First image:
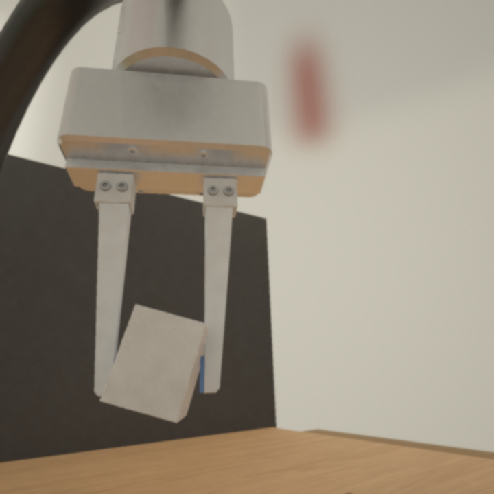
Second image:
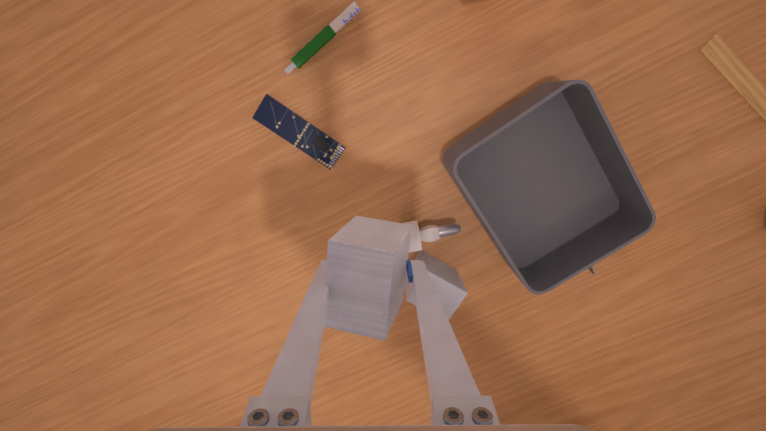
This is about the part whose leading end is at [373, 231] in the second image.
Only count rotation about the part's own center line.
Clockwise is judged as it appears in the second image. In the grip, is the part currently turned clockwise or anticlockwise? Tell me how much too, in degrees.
Clockwise, 16.2 deg
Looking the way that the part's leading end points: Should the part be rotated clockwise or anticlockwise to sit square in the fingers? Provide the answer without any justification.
Clockwise
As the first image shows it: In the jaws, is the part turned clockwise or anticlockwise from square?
Clockwise
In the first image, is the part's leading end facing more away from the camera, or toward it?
Toward
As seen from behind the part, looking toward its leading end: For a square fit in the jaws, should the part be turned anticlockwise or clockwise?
Clockwise
